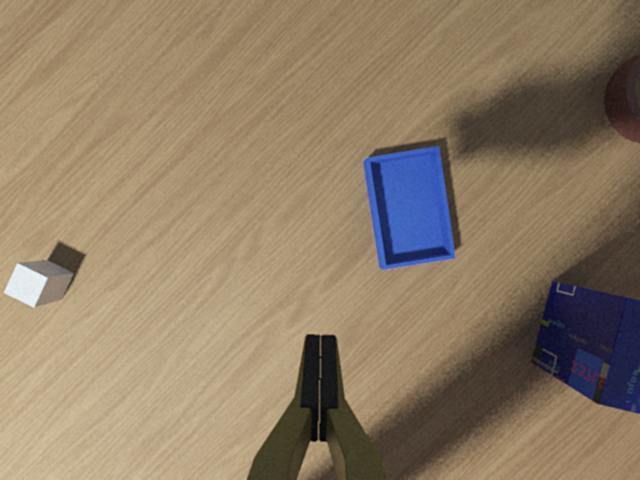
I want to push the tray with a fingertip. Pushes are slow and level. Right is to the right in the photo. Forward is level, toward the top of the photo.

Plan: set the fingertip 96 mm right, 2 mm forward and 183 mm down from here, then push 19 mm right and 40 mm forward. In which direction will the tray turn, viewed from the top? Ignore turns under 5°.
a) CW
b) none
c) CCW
c
